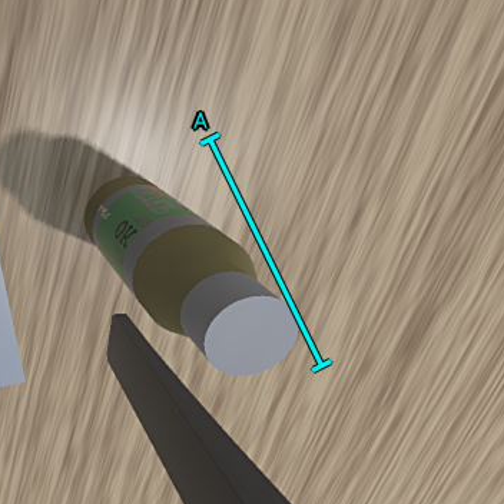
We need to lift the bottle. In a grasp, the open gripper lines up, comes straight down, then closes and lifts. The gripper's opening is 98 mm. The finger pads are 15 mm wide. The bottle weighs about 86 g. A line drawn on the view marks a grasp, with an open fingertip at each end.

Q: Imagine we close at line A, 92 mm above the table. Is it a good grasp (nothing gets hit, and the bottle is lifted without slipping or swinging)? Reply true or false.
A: false
